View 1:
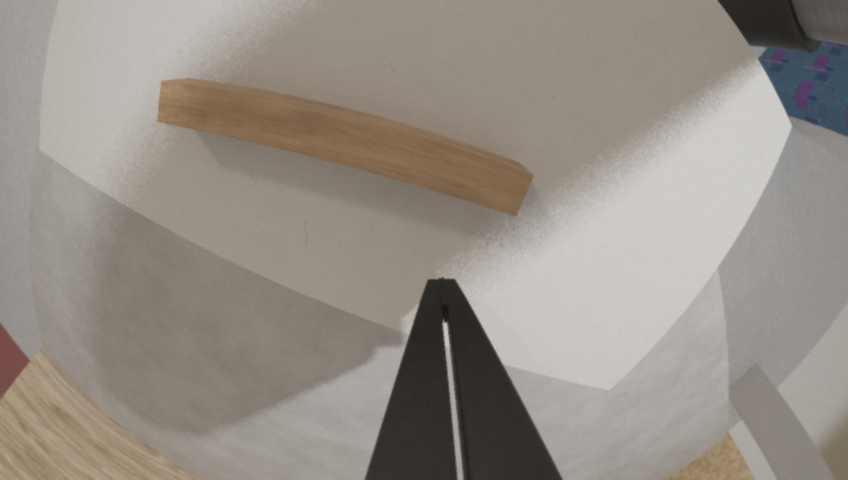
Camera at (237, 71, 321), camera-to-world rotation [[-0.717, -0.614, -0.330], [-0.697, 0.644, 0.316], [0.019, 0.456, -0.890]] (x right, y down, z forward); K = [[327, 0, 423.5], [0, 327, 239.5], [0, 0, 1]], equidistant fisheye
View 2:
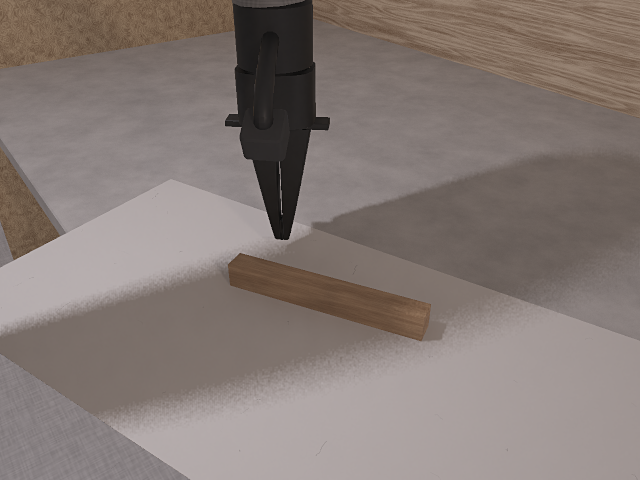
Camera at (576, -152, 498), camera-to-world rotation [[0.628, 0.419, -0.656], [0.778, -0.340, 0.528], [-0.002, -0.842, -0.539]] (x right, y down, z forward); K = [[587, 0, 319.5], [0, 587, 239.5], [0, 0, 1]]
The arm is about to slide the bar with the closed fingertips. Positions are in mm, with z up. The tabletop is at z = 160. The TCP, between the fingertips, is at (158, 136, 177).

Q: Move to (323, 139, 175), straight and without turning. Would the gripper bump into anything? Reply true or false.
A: true

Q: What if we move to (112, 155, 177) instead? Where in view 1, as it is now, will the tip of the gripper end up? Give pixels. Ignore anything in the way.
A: (469, 344)
